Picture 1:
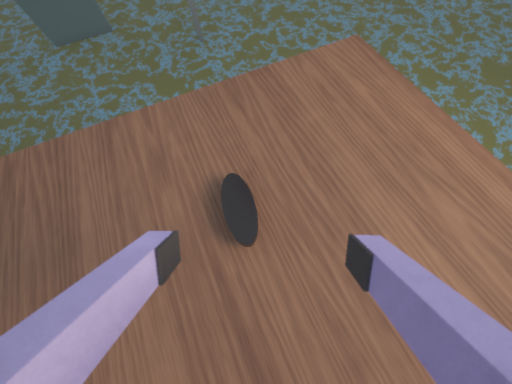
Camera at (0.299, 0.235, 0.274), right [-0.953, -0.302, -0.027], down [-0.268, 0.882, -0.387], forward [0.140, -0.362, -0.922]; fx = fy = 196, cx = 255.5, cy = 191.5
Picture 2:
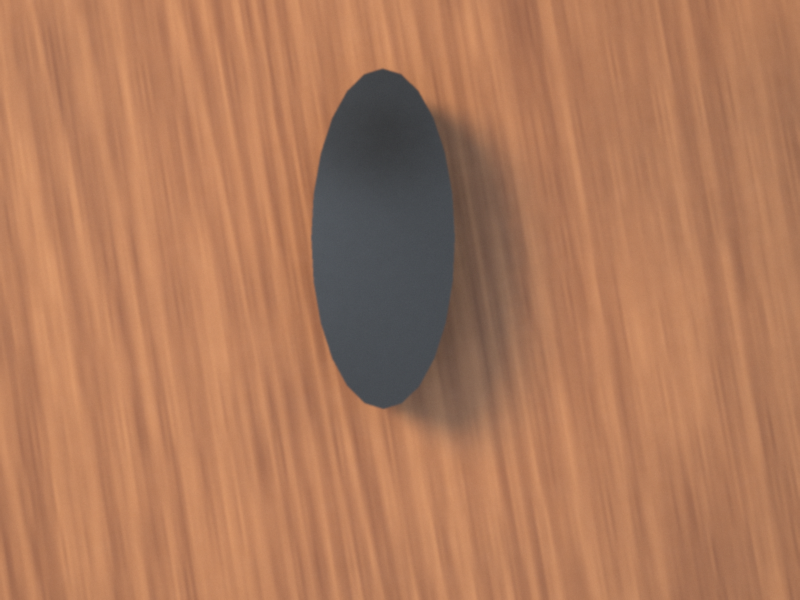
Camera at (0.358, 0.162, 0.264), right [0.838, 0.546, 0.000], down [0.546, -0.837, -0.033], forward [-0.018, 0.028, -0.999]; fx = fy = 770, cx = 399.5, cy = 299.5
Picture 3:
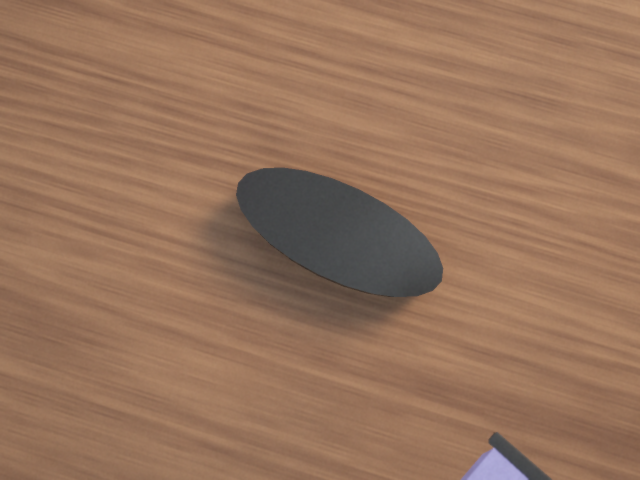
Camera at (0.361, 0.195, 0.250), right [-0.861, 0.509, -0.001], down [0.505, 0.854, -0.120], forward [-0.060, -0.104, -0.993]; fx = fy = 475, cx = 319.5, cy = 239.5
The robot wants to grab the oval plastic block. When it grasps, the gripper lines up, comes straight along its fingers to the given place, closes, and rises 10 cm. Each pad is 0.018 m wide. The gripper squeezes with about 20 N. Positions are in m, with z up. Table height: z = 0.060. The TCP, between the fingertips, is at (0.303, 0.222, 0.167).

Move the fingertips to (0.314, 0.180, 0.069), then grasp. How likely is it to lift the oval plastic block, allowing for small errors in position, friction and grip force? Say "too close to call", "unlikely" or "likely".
too close to call

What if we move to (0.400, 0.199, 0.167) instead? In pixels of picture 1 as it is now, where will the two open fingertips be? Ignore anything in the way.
(61, 165) and (196, 166)

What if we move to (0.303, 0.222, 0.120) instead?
(203, 254) and (321, 256)

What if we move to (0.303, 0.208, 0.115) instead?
(212, 237) and (322, 239)

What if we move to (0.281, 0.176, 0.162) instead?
(247, 185) and (390, 187)

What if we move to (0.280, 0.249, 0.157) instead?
(203, 312) and (376, 318)

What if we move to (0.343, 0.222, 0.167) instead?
(117, 224) and (273, 227)

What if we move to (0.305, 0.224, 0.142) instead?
(190, 253) and (326, 256)

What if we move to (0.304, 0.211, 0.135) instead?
(203, 235) and (328, 238)
